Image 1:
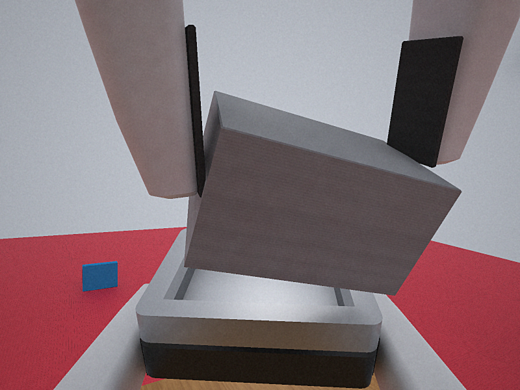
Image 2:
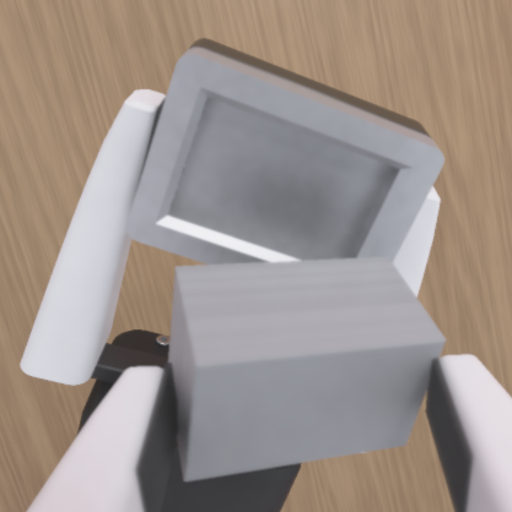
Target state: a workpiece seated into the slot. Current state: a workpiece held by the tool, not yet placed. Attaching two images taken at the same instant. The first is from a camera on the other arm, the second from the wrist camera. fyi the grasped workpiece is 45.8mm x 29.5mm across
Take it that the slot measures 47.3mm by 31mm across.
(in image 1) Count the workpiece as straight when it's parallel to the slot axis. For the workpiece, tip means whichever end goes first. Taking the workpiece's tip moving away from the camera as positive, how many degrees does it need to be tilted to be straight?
-2°
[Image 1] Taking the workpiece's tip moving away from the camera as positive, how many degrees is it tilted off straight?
2°
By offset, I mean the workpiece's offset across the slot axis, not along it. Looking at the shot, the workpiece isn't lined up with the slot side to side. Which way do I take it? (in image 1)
Left
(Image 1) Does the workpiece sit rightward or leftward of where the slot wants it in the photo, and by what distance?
Rightward, 6 mm
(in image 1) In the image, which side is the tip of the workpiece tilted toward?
Left
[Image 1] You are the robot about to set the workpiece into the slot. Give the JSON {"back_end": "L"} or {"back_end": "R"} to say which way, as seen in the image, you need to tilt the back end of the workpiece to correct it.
{"back_end": "L"}
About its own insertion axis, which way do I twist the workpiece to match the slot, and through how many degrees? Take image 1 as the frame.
Clockwise, through 13 degrees.
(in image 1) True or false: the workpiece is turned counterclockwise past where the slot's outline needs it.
True
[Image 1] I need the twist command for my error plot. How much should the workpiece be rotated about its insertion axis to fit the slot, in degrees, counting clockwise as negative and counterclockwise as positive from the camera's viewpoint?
-13°
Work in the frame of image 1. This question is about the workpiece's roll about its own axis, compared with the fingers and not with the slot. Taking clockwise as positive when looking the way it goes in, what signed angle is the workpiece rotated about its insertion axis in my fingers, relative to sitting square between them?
11°
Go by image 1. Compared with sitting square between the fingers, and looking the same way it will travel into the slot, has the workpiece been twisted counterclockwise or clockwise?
clockwise
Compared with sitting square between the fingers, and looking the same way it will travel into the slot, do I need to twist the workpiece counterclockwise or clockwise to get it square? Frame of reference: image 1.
counterclockwise
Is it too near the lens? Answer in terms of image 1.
Yes
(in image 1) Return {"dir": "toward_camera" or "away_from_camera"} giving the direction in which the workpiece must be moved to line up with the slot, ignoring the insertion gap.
{"dir": "away_from_camera"}
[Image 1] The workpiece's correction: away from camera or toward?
Away from the camera.
